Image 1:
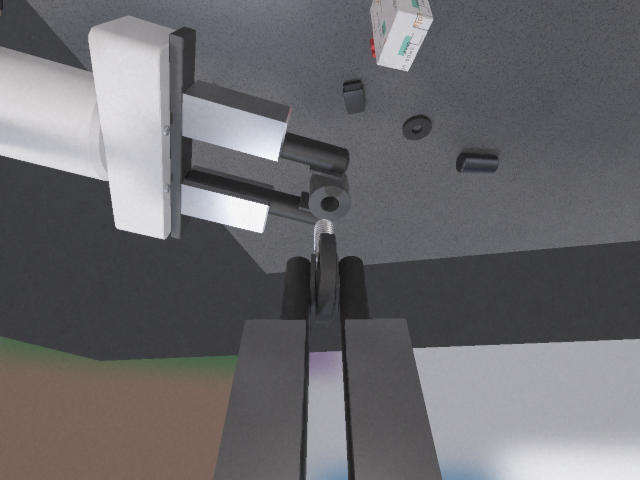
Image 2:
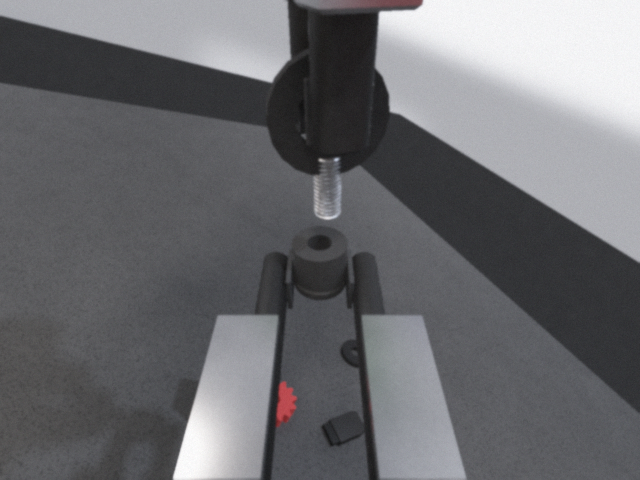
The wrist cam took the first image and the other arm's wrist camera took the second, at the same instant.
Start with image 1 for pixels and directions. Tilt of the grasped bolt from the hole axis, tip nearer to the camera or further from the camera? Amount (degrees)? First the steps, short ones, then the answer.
If it were straight, the grasped bolt would be seen about 38° from end-on
It's seen about 38° from end-on
Its rear end leans 38 - 38 = 0°
Answer: 0 deg

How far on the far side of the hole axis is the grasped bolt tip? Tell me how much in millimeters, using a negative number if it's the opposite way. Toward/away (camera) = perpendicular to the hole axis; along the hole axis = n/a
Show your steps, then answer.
Image 1: tip at (324, 226), hole at (329, 204)
Image 2: tip at (327, 212), hole at (319, 242)
Let g be the gap along the axis, d the offset away from image 1's camera, and s the offset to the right in image 1
s ≈ -3.2 mm
In image 1 it looks 11.2 mm out along the axis: 0.57 g + 0.82 d + 0.01 s = 11.2
In image 2 it looks 3.0 mm across the axis (right is positive): 0.96 d - 0.29 s = 3.0
Solving: g = 16.6 mm, d = 2.2 mm
Answer: +2.2

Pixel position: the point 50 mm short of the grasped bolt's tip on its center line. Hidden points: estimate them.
(325, 302)

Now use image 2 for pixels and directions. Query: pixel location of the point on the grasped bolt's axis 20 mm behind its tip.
(327, 163)

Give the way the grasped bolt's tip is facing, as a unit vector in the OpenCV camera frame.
[0.01, 0.78, 0.62]

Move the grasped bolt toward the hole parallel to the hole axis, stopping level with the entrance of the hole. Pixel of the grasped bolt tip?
(327, 246)

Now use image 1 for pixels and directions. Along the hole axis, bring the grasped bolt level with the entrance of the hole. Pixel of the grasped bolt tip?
(324, 207)

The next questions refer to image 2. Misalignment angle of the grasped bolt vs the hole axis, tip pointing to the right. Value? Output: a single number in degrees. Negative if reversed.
0

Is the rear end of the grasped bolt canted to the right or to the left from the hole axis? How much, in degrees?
0 deg
